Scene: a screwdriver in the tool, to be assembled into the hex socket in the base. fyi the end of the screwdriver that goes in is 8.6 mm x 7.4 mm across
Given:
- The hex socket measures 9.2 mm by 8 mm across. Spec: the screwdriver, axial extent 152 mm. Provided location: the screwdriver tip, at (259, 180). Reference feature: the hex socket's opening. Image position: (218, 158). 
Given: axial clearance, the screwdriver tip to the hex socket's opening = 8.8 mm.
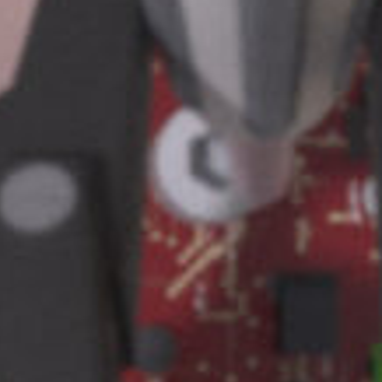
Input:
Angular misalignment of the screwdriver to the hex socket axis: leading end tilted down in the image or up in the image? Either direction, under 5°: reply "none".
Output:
none
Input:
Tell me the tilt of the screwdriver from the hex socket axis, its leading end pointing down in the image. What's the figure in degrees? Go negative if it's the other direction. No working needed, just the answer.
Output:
2
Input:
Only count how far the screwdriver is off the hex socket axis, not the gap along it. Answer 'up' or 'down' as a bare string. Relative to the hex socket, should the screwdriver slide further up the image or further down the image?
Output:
up
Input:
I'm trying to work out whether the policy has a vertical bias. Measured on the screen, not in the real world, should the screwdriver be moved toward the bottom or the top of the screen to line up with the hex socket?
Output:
Top
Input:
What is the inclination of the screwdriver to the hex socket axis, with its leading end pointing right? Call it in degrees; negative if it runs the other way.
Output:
11
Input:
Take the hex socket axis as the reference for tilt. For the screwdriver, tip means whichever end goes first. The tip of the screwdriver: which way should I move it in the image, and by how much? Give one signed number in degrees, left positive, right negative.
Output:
11°
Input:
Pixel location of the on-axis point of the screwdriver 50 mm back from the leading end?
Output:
(259, 115)
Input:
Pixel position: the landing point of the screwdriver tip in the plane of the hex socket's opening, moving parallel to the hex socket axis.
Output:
(248, 186)
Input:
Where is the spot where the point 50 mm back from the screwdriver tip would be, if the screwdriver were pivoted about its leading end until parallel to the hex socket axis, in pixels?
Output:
(344, 134)
